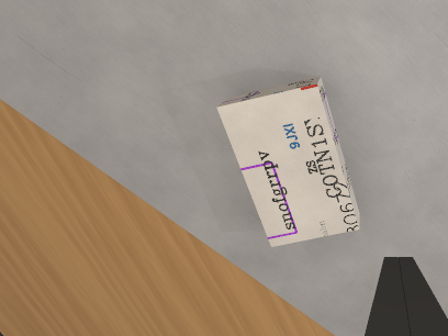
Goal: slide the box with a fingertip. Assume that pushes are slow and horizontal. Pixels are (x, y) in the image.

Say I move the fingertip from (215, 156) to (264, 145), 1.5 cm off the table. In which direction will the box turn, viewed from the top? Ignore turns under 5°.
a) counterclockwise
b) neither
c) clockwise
c
